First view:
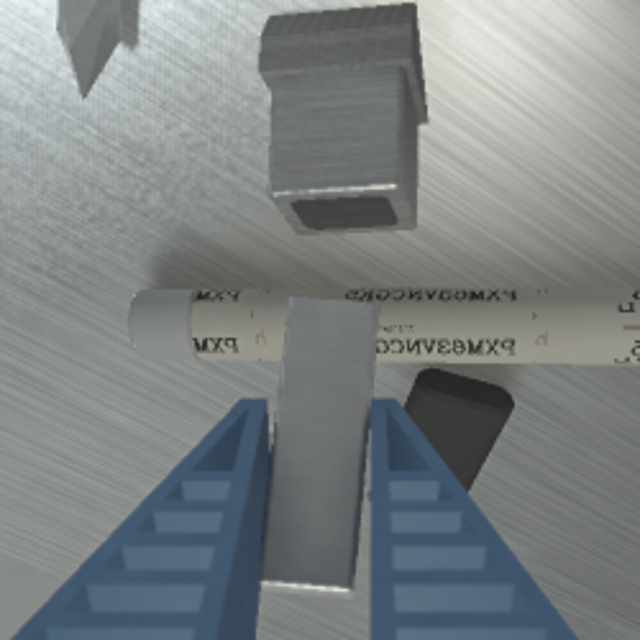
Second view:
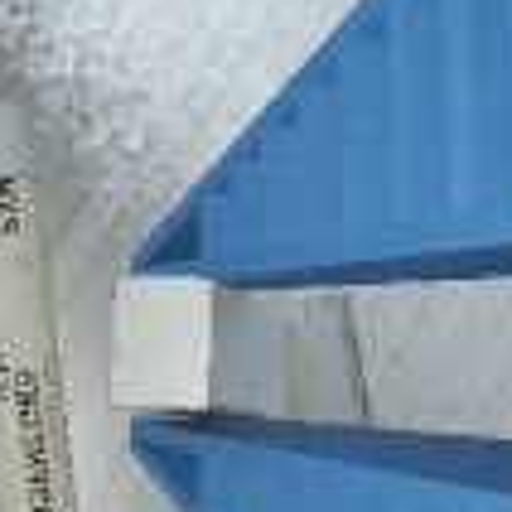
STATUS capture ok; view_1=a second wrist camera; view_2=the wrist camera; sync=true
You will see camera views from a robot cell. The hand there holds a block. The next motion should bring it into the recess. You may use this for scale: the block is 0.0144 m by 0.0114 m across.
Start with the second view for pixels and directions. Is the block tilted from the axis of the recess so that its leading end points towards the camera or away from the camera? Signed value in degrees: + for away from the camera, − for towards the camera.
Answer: +7
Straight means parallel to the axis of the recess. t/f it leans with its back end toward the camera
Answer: true
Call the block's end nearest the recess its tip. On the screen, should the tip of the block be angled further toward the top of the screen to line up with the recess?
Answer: Yes
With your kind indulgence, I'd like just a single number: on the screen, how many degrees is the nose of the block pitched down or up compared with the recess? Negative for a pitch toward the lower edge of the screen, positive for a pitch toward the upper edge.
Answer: -4°
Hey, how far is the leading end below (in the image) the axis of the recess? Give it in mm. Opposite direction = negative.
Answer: -1.1
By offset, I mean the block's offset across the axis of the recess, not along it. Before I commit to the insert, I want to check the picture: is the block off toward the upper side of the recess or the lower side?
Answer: It's off toward the upper side in the picture.
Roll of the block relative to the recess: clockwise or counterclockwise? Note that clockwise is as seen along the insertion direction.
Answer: Clockwise
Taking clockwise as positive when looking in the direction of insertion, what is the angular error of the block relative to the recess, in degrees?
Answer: 11°
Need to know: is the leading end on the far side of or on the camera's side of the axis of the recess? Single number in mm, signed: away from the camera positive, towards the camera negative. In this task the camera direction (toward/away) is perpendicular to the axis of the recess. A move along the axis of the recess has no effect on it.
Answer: -3.8
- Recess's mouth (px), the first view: (345, 213)
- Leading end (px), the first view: (335, 311)
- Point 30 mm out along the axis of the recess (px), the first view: (341, 389)
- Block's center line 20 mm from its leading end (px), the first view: (322, 430)
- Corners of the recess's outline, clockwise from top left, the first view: (286, 200), (387, 194), (400, 225), (307, 230)
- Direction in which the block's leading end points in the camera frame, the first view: [0.09, -0.97, 0.22]
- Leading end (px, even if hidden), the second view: (247, 369)
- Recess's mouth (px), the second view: (260, 376)
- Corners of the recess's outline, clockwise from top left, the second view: (211, 333), (291, 316), (309, 420), (229, 434)
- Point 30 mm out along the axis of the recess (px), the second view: (193, 378)
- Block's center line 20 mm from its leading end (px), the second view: (215, 359)
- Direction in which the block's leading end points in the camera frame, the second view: [0.31, 0.09, 0.95]
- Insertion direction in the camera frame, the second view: [0.42, 0.02, 0.91]
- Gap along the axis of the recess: 18.0 mm
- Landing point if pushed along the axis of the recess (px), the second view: (282, 368)
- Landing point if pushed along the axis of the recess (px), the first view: (337, 204)
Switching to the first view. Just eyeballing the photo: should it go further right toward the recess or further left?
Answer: It should go further right.
